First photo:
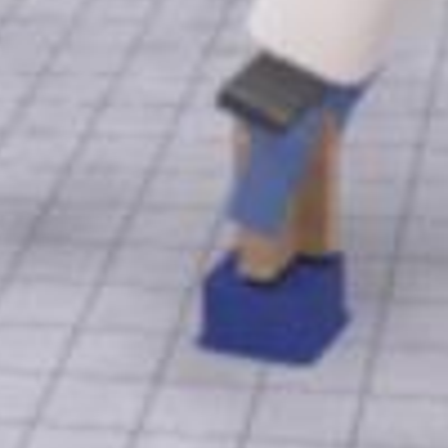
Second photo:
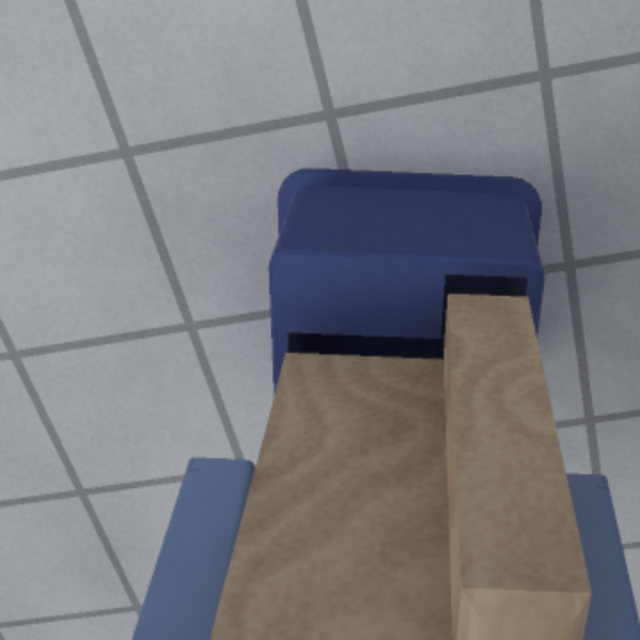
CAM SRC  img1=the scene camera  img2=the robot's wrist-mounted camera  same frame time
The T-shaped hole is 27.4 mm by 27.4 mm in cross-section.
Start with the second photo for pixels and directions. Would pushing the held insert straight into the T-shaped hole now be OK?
Yes. It's lined up and straight, so guide it straight in.
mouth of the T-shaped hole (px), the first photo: (273, 267)
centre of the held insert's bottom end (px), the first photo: (274, 260)
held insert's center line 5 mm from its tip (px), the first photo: (274, 243)
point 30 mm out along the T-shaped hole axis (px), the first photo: (272, 166)
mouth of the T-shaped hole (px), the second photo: (402, 371)
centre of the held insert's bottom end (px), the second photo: (401, 384)
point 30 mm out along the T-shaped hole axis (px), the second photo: (393, 579)
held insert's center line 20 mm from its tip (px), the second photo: (396, 513)
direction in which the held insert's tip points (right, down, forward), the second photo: [0.02, -0.43, 0.90]
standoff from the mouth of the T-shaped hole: 2 mm
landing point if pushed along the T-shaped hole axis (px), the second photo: (402, 373)
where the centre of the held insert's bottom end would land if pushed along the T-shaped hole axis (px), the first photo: (274, 267)
